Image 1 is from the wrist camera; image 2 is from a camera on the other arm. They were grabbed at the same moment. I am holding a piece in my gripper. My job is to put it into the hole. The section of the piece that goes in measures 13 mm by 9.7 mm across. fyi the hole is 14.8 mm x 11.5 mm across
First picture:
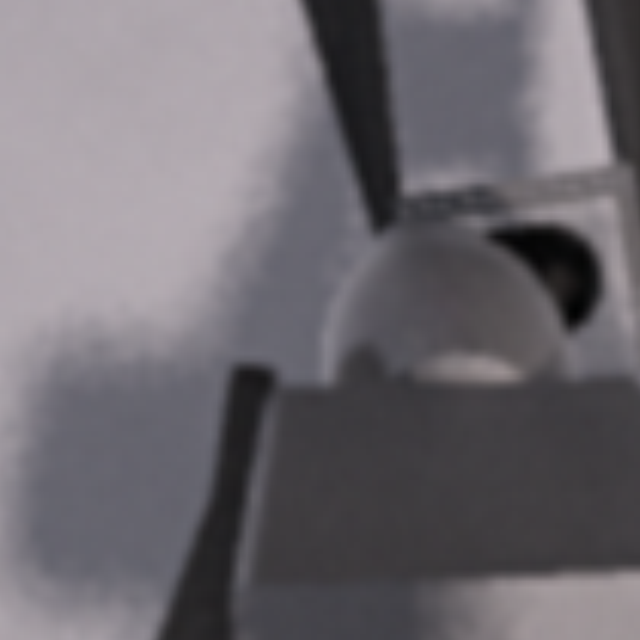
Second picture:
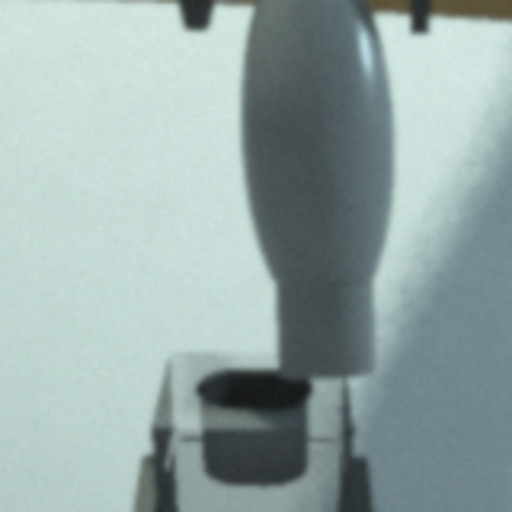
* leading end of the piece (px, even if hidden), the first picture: (429,266)
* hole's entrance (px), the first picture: (527,283)
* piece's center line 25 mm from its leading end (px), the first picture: (441,334)
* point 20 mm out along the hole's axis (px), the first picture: (529,270)
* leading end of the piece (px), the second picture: (327,373)
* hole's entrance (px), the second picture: (254,388)
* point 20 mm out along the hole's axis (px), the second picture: (252,249)
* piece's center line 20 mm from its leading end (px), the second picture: (321,221)
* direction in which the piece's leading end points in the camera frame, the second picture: [0.04, 0.99, -0.15]
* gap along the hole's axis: 3.8 mm
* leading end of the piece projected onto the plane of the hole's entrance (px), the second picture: (327,398)
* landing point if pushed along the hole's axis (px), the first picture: (431,268)
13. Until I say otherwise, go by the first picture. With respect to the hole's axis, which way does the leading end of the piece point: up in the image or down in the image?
up
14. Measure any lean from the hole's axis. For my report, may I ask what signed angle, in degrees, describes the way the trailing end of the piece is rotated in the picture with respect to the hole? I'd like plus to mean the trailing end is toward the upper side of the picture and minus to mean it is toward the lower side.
-18°
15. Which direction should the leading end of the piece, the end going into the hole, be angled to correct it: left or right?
right
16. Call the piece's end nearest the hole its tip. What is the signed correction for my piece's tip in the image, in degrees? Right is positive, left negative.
5°
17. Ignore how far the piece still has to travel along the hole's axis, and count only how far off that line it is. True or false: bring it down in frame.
True
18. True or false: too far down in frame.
False
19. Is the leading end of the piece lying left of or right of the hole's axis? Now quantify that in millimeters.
left, 10.0 mm
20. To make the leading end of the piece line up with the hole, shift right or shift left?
right
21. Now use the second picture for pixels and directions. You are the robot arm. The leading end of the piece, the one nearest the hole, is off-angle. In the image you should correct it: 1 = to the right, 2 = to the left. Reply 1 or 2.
2
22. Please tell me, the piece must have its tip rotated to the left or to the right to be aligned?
To the left.
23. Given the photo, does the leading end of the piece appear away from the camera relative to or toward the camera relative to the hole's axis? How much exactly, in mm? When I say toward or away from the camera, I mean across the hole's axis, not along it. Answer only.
toward, 2.8 mm
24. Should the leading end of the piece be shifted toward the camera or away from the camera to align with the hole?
away
